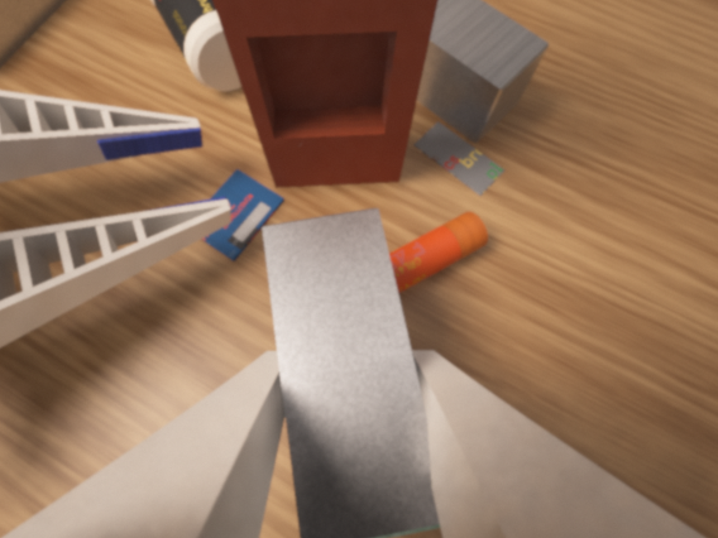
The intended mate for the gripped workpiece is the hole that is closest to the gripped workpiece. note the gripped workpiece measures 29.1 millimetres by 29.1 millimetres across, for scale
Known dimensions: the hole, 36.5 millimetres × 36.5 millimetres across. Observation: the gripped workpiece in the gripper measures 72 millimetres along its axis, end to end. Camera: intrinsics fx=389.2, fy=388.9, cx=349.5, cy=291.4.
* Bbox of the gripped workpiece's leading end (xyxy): [265, 207, 374, 267]
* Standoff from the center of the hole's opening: 40.8 mm
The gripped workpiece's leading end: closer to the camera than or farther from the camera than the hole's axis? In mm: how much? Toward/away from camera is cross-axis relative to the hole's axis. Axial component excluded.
11.5 mm farther
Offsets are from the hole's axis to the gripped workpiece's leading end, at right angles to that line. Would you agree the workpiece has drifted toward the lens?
No
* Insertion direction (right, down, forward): [-0.05, -0.95, 0.29]
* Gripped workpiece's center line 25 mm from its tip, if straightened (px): [327, 327]
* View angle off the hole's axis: 46 degrees
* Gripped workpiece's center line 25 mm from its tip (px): [339, 325]
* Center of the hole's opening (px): [326, 93]
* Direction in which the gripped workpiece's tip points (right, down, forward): [-0.18, -0.93, 0.31]
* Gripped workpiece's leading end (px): [324, 240]
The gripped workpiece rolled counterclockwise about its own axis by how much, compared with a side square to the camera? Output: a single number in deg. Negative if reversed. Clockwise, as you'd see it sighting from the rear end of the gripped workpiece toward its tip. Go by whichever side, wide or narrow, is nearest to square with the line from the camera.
-1
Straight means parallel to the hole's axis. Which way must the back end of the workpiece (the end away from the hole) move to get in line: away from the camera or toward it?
Away from the camera
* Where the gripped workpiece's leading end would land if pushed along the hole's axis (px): [320, 121]
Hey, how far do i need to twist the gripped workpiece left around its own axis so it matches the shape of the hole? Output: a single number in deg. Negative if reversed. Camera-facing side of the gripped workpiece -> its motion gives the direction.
0
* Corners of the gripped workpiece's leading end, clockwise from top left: [265, 225], [374, 207], [369, 252], [284, 267]
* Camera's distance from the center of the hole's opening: 12.5 cm
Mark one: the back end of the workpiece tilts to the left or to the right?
right
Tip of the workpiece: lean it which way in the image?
Right
